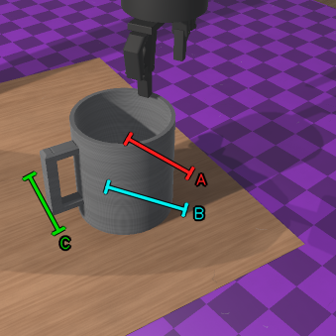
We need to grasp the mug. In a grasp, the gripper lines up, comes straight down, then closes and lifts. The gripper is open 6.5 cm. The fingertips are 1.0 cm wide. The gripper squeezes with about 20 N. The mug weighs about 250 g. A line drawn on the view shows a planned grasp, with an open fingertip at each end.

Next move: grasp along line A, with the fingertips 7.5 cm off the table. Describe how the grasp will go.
It's held firmly, and lifts cleanly.
